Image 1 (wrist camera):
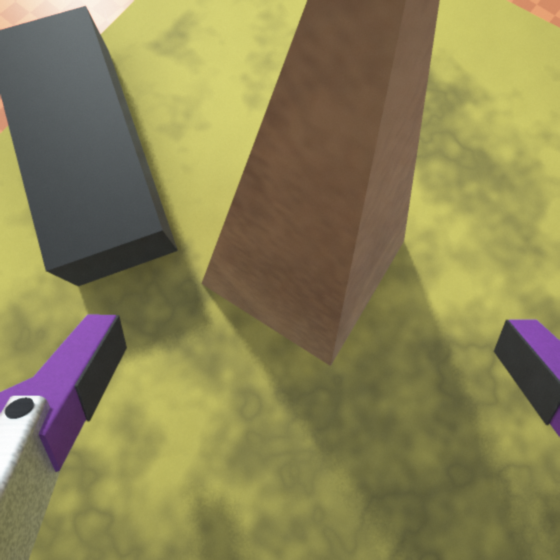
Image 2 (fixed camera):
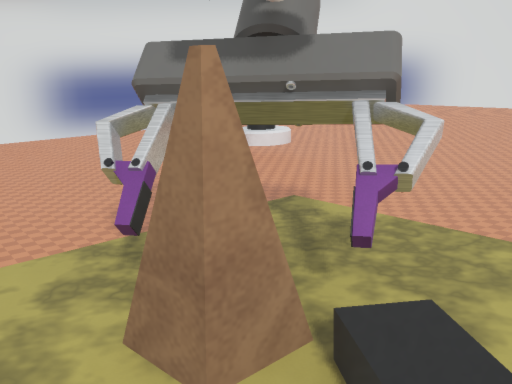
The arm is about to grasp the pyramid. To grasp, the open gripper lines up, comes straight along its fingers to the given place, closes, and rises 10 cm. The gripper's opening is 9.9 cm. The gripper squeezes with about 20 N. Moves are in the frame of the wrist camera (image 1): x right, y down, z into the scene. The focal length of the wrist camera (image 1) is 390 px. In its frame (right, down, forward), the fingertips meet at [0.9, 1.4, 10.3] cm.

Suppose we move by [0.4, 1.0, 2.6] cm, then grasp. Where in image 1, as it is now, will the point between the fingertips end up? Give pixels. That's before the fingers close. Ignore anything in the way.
[318, 352]

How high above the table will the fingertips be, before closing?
0.8 cm

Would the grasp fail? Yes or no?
Yes

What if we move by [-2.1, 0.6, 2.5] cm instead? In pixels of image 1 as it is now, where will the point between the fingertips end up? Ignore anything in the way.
[242, 340]

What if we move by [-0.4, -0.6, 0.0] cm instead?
[298, 309]

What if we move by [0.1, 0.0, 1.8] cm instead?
[309, 325]

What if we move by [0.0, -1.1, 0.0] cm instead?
[312, 293]
